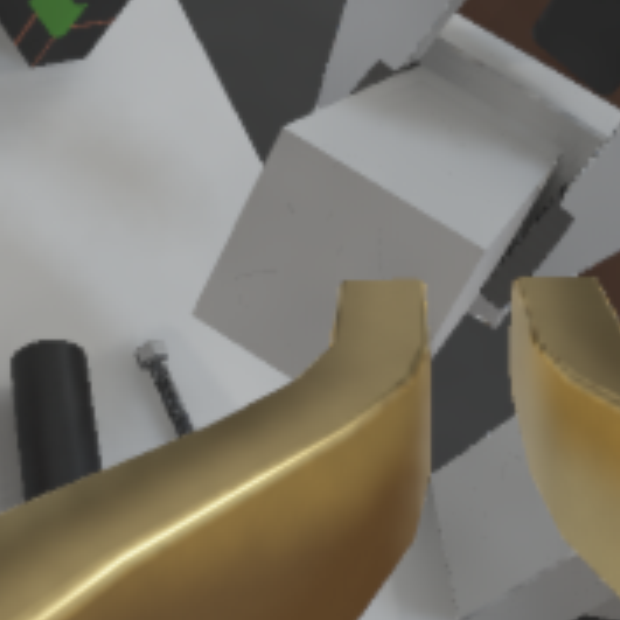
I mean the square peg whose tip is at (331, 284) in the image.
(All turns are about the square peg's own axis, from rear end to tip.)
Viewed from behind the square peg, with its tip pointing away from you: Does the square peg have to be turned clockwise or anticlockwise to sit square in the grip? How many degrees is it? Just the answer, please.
anticlockwise, 9 degrees
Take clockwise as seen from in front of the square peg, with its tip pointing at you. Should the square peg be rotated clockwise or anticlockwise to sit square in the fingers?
clockwise
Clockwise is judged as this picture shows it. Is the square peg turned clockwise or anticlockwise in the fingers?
anticlockwise
